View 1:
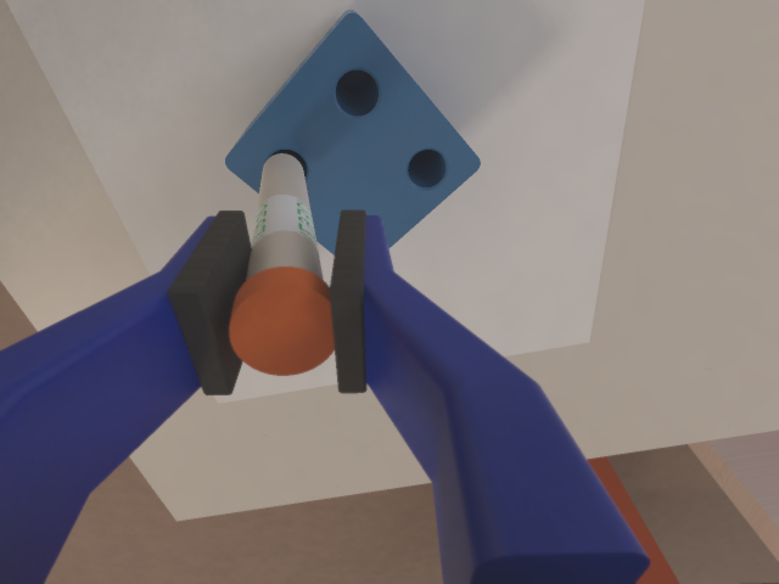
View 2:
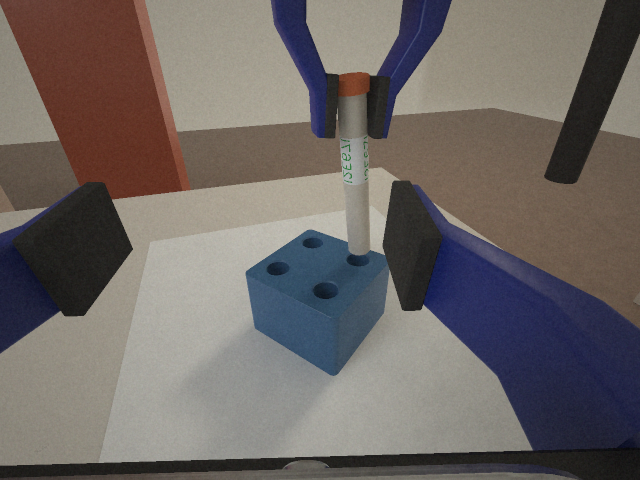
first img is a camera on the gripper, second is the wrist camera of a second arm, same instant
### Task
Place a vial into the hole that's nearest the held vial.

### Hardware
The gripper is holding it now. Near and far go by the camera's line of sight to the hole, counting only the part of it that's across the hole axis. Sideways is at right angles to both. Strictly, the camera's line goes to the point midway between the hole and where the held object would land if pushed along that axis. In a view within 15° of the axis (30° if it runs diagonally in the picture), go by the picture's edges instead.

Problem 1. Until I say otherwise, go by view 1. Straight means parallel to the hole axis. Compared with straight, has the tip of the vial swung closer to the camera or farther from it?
farther

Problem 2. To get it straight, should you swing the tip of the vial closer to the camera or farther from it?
closer

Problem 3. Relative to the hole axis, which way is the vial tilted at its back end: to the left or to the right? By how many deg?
4° right

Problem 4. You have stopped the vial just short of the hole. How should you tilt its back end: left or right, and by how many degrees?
Left, 4°

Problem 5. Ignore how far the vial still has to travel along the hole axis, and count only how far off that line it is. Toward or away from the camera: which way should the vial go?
Away from the camera

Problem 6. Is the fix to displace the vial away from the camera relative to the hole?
Yes

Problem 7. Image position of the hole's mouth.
(286, 170)

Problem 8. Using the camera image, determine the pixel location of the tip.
(283, 173)

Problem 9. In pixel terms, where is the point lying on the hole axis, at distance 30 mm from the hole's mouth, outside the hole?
(278, 197)

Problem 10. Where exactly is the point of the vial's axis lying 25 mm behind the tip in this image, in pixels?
(283, 191)

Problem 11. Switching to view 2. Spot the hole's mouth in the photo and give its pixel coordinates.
(357, 258)

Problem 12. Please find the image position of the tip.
(359, 249)

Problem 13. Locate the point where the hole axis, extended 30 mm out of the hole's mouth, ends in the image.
(360, 222)

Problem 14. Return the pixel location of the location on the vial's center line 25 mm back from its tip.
(357, 220)

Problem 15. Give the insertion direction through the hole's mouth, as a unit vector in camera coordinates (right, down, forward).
[0.01, 0.85, 0.52]

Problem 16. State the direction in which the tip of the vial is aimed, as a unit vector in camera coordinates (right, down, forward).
[0.12, 0.79, 0.60]

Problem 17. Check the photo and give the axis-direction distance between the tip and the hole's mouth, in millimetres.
9.8

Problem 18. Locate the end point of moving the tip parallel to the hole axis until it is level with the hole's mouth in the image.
(358, 260)

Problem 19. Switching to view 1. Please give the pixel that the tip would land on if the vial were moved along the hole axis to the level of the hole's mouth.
(286, 165)

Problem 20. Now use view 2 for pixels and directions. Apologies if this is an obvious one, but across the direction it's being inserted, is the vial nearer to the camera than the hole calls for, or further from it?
nearer

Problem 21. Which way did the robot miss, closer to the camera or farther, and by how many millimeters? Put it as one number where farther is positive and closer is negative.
-1.8 mm

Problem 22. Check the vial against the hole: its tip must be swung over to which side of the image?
Left

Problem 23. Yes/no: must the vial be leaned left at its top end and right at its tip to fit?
no
